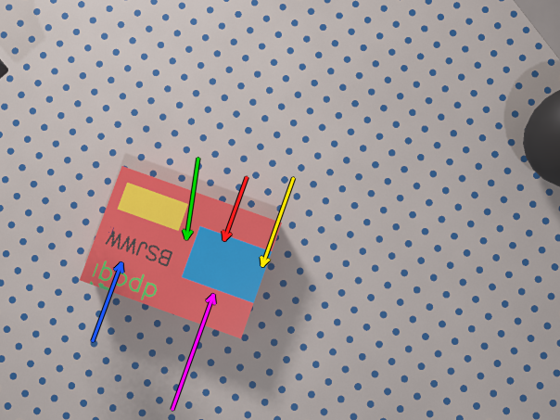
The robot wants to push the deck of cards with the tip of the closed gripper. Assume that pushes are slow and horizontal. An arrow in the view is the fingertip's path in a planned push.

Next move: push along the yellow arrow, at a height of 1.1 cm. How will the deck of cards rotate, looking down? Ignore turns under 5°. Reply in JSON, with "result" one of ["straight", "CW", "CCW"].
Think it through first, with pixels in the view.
The push goes from (293, 178) to (262, 265).
In the view, it goes mostly down.
The center of mass is at (183, 250).
The push's line passes right of the center of mass.
Pushing down, right of the center of mass, turns it clockwise.
Answer: {"result": "CW"}
